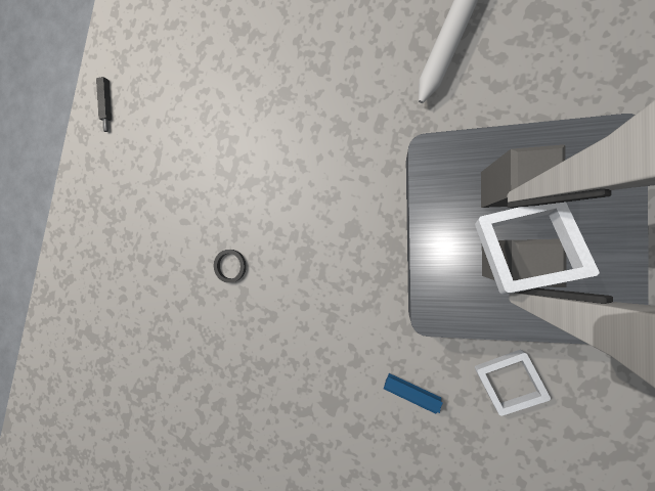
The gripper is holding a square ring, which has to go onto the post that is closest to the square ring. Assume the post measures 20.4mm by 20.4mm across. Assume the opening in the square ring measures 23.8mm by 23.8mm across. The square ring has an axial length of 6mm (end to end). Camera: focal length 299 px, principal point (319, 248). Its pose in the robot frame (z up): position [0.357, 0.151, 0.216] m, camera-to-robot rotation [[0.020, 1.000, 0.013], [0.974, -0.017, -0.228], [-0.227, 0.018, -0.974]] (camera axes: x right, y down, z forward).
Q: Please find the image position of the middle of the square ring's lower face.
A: (528, 248)

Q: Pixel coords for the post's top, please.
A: (540, 263)

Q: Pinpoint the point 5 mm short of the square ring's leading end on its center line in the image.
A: (533, 245)

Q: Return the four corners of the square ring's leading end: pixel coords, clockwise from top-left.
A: (473, 222), (554, 203), (589, 278), (500, 295)

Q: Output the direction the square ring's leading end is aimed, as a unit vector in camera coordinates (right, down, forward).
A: [0.24, 0.26, 0.94]

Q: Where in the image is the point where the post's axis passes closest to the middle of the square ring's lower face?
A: (550, 264)

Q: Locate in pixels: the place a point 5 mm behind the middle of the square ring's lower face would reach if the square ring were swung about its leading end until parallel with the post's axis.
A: (533, 248)

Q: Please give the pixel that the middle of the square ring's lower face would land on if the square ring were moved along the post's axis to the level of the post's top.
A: (519, 248)

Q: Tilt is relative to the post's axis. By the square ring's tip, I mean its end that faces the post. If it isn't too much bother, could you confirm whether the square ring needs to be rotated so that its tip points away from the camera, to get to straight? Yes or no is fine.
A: No

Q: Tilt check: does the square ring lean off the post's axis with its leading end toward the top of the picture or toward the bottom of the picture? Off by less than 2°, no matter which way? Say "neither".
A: down

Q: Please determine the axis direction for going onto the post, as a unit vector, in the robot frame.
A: [0.00, 0.00, -1.00]

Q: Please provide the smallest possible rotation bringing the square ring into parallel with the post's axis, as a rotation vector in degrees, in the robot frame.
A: [-1, 16, 0]

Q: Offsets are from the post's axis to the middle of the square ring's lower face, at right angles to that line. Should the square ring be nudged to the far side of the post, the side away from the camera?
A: Yes

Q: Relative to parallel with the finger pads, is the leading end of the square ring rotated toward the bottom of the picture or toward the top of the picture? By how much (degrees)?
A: 15° down

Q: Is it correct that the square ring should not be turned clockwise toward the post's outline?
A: No

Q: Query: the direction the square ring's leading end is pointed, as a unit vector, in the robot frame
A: [0.28, 0.01, -0.96]

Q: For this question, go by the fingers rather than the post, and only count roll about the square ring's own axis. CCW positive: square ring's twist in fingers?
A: +13°

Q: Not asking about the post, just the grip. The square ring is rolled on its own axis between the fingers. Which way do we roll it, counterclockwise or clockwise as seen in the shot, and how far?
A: Clockwise, 13°

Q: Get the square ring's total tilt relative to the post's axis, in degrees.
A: 16
